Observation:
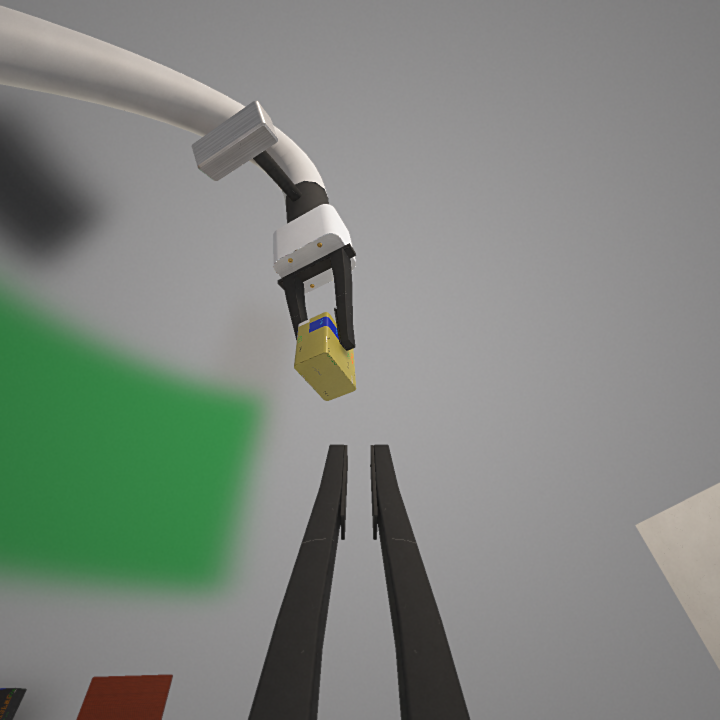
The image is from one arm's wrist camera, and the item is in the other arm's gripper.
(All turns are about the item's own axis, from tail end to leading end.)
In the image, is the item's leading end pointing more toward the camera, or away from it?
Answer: toward

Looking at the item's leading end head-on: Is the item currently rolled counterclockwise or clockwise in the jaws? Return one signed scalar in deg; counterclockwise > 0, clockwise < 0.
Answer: 0

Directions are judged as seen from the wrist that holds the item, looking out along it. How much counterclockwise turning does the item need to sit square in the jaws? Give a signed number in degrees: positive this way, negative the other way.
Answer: 0
